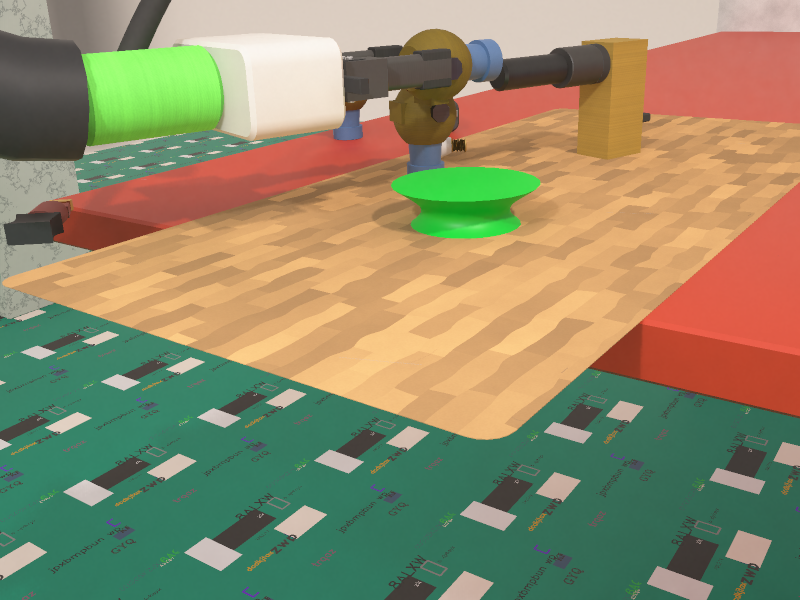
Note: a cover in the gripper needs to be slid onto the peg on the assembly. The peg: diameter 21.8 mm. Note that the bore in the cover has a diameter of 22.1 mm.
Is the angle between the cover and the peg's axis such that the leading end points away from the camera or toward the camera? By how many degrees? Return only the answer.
0°
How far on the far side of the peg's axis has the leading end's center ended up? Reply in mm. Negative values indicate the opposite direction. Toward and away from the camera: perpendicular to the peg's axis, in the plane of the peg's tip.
-12.8
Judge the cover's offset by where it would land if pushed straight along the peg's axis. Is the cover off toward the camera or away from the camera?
toward the camera
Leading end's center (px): (489, 60)
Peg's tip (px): (496, 75)
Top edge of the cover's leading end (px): (487, 38)
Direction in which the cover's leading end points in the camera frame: [0.81, -0.23, 0.53]
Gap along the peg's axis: 16.5 mm
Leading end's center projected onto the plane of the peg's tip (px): (507, 58)
